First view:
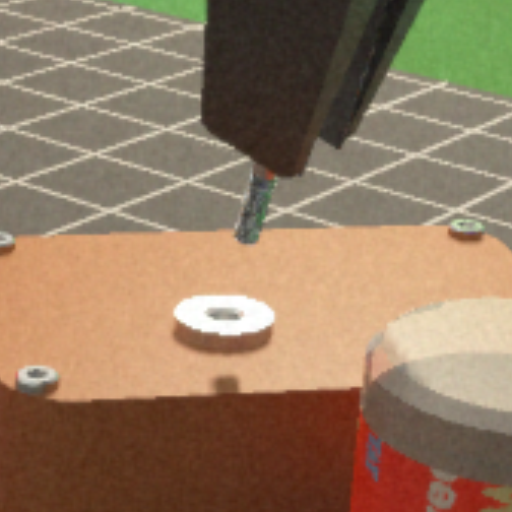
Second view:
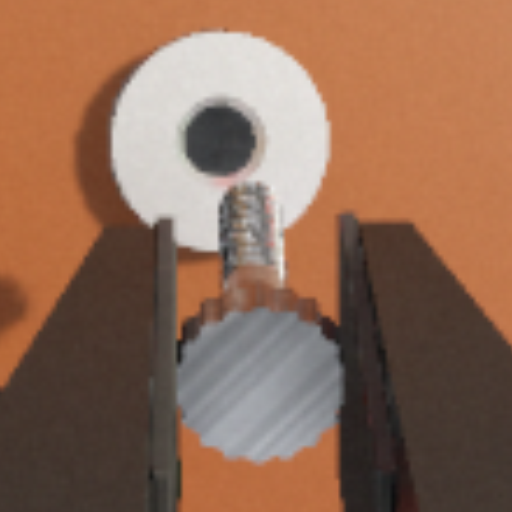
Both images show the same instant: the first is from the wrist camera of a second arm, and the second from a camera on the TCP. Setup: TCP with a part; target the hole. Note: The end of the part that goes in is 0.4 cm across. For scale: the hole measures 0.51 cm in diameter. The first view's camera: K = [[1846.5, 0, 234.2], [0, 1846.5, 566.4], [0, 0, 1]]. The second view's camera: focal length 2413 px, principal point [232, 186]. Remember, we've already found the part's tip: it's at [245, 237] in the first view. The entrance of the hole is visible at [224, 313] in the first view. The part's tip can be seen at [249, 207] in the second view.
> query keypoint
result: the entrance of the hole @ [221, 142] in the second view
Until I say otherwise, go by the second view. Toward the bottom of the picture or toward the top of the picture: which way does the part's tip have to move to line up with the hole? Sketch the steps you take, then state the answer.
Tip at [249, 207], hole at [221, 142]
Gap along the axis ≈ 13.3 mm
Pushed straight in, it lands at [215, 191]
Its miss has a component of 49.1 px toward the bottom of the picture
Scale that way ≈ 14.42 px/mm
Offset = 49.1 / 14.42 = 3.4 mm
So: up

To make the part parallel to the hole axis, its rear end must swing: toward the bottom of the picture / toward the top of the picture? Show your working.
Tip at [249, 207]
20 mm back along its center line: [258, 350]
If it were straight, that would be at [313, 238]
The difference has a component of 113.3 px toward the bottom of the picture
At about 17.77 px/mm, that's 113.3 / 17.77 = 6.4 mm
Its rear end leans asin(6.4 / 20) = 19° that way, so its tip points toward the top of the picture
So: up

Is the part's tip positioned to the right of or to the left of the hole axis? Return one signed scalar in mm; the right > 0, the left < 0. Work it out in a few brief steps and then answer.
Tip at [249, 207], hole at [221, 142]
Gap along the axis ≈ 13.3 mm
Pushed straight in, it lands at [215, 191]
Its miss has a component of 5.8 px to the left
Scale that way ≈ 14.26 px/mm
Offset = 5.8 / 14.26 = 0.4 mm
So: -0.4

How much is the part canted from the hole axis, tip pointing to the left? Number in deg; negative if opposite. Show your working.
Tip at [249, 207]
20 mm back along its center line: [258, 350]
If it were straight, that would be at [313, 238]
The difference has a component of 50.6 px to the left
At about 17.56 px/mm, that's 50.6 / 17.56 = 2.9 mm
Its rear end leans asin(2.9 / 20) = 8° that way, so its tip points to the right
So: -8
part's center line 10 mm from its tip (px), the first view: [261, 184]
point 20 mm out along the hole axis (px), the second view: [275, 161]
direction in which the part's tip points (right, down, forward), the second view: [-0.02, -0.39, 0.92]
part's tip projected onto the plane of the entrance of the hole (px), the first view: [241, 320]

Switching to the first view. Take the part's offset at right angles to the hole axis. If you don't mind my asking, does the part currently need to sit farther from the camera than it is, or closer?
farther

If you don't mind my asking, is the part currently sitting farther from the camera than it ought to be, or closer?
closer

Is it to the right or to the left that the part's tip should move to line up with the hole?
left
